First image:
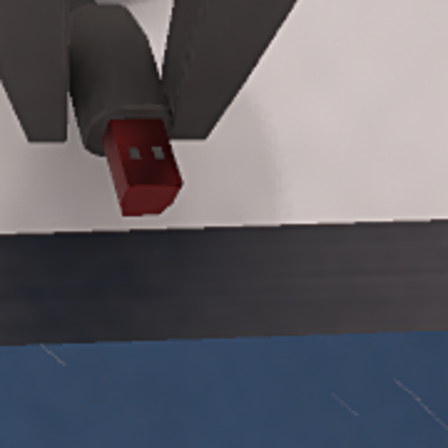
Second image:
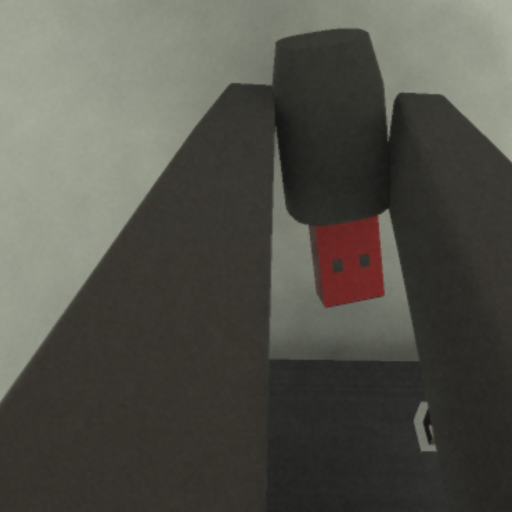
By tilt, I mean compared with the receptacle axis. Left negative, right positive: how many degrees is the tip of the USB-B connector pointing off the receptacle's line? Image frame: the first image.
8.7°
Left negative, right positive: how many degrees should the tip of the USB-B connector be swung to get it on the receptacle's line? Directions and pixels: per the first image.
-8.7°
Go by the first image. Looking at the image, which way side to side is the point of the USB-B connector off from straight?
Right
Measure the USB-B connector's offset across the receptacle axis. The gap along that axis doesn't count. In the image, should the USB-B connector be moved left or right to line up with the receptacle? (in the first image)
Right
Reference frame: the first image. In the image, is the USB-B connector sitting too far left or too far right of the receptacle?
Left
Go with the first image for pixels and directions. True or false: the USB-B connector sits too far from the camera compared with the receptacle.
True
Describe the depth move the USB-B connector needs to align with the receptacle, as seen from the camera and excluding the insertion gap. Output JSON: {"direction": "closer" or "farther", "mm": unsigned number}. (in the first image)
{"direction": "closer", "mm": 3.4}
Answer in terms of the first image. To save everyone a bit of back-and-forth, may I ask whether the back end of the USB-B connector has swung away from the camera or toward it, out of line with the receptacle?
Away
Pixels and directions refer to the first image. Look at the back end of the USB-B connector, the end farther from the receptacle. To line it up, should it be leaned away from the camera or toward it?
Toward it
